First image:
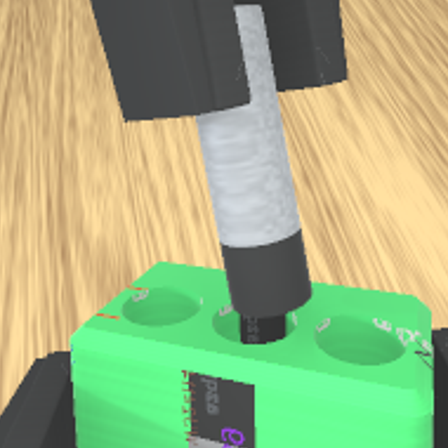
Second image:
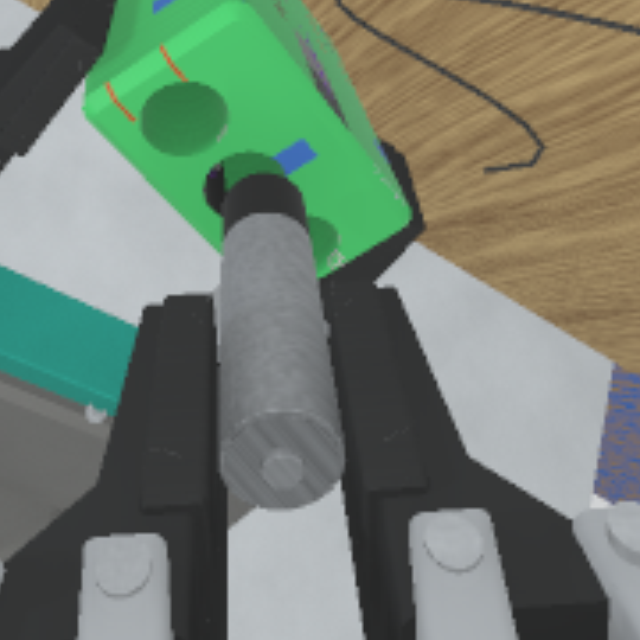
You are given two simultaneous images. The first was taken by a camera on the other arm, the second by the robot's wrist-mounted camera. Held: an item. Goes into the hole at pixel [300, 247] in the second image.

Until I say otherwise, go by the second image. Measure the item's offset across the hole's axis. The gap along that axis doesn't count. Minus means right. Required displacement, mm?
-4.8 mm

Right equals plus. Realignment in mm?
4.8 mm

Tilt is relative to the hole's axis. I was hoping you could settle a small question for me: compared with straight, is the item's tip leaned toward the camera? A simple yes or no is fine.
No

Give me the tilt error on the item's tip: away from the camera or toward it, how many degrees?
Away from the camera, 9°

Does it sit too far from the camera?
No.

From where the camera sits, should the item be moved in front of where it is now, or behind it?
behind

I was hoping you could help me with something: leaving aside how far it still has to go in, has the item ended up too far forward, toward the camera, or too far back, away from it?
forward

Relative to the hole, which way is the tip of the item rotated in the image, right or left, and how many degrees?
Right, 4 degrees

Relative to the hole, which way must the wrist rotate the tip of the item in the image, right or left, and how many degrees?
Left, 4 degrees

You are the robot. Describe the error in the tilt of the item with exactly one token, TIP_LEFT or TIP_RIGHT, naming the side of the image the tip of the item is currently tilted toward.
TIP_RIGHT
